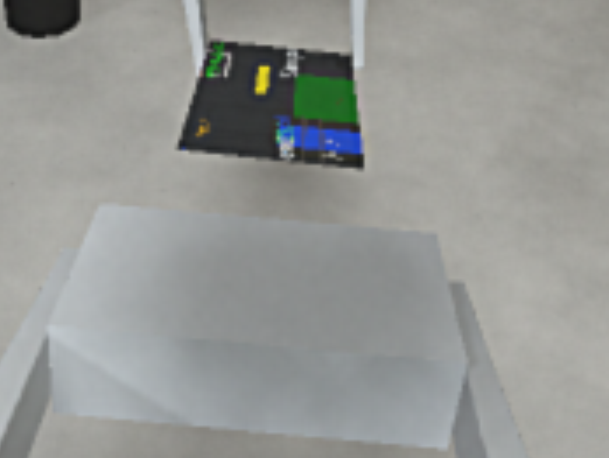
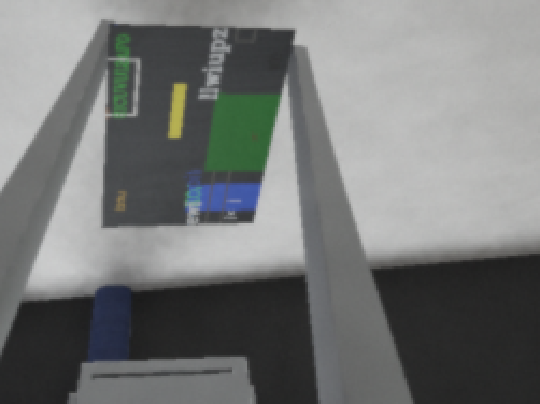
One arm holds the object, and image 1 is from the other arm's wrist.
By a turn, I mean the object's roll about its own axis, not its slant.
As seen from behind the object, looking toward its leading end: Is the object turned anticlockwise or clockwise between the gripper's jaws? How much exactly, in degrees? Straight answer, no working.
anticlockwise, 10 degrees
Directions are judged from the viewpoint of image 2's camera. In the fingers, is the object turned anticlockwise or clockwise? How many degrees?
anticlockwise, 10 degrees
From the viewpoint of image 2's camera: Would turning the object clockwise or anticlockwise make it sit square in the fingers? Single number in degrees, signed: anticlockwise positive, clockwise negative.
-10
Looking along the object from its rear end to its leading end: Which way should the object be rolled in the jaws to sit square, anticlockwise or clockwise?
clockwise
